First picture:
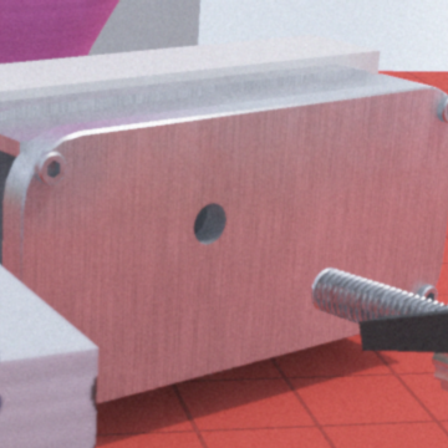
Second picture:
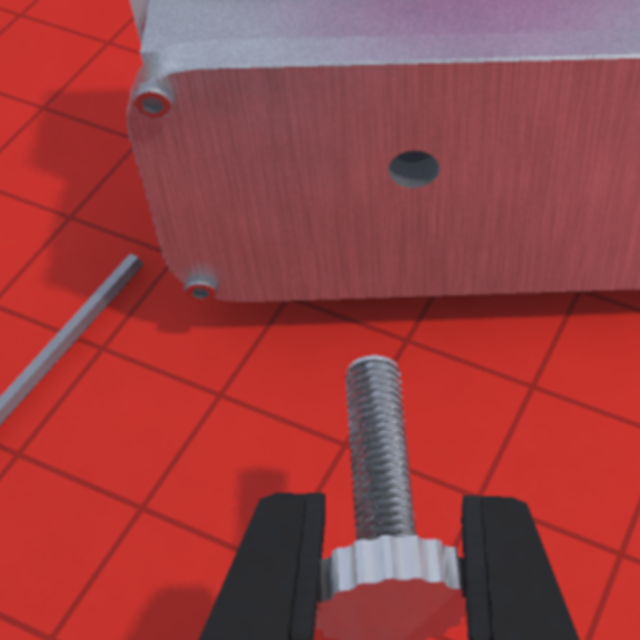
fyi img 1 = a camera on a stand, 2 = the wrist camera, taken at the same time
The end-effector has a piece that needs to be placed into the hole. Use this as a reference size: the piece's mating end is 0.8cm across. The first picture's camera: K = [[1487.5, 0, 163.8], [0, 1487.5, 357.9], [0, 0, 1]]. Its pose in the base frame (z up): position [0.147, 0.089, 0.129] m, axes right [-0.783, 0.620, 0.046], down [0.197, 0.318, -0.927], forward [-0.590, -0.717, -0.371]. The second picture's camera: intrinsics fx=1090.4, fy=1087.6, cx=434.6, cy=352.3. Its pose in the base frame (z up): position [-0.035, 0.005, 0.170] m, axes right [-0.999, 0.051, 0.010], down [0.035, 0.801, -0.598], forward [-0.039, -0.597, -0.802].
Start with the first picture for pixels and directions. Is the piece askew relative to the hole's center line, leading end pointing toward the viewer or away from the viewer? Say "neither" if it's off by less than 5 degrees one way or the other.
neither
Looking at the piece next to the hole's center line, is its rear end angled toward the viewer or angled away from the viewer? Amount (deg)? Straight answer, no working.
Away, 2 degrees
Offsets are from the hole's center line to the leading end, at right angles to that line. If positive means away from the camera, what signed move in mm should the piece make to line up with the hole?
+7 mm
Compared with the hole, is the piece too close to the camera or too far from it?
Too close
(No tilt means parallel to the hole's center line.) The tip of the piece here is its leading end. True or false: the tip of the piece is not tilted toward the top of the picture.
True
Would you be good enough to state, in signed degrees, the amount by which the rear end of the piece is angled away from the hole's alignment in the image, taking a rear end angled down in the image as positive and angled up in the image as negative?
-3°
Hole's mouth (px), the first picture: [210, 223]
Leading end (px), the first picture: [325, 289]
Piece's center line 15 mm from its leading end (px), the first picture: [390, 311]
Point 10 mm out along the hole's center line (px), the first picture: [243, 236]
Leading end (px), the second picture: [372, 371]
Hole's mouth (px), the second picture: [414, 169]
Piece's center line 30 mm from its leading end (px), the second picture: [388, 560]
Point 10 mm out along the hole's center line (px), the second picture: [416, 213]
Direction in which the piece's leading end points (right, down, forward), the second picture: [-0.10, -0.78, 0.62]
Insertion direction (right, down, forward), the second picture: [-0.05, -0.80, 0.60]
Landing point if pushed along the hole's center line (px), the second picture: [368, 171]
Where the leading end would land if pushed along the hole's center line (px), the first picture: [180, 230]
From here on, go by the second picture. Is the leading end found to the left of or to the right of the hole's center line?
Left
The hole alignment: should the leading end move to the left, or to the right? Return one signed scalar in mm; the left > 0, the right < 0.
-8
